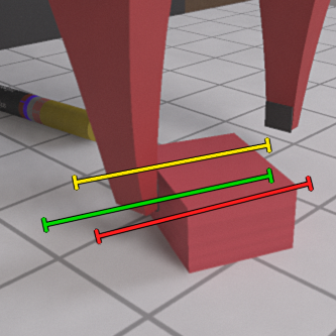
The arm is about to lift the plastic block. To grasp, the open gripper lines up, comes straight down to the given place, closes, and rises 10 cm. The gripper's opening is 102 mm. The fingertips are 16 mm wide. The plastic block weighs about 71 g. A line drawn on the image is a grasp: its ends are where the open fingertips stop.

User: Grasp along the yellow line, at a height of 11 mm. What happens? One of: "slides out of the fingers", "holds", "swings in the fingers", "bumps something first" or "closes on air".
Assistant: closes on air
